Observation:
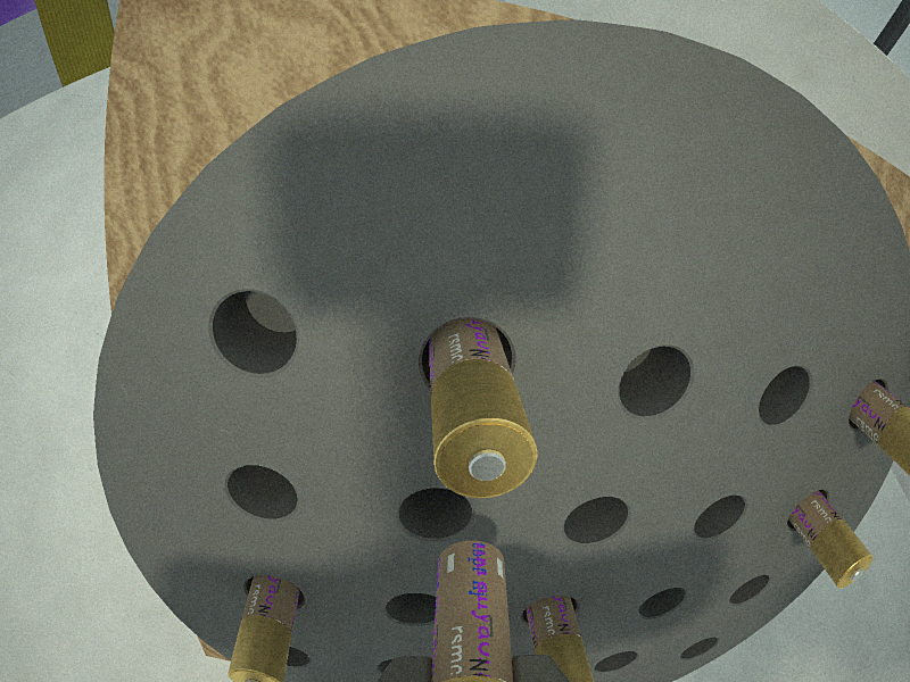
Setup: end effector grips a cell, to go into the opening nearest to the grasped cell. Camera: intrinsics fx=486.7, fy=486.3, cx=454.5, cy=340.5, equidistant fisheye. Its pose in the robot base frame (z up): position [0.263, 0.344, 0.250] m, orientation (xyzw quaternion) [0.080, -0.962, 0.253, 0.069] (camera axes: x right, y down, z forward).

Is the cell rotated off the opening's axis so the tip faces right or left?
Right
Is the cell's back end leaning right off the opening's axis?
No
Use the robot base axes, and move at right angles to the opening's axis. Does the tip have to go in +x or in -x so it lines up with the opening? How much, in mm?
7.5 mm +x
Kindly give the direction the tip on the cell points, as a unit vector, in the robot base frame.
[-0.03, -0.79, -0.62]
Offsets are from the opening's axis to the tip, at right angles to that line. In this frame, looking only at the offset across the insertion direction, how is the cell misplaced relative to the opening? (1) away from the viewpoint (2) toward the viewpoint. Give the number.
1
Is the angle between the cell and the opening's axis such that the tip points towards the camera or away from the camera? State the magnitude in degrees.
3 degrees away
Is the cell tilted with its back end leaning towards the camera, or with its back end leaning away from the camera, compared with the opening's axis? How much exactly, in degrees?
3 degrees towards
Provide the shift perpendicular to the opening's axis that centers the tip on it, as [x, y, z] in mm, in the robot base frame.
[7.5, 0.0, 0.7]
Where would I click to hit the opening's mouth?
[435, 516]
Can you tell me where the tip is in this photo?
[471, 561]
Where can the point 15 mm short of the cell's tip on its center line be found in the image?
[471, 615]
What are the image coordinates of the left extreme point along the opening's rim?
[399, 518]
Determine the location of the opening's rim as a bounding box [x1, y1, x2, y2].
[398, 489, 472, 540]
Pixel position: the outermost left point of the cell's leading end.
[438, 562]
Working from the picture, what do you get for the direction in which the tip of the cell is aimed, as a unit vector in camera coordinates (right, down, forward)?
[0.02, -0.37, 0.93]
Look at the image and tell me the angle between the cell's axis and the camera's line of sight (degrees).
48
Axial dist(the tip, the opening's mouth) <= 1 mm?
No
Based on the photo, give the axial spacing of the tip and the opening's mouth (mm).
12.5
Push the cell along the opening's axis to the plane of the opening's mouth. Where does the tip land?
[466, 521]
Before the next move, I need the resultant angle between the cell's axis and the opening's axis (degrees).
6
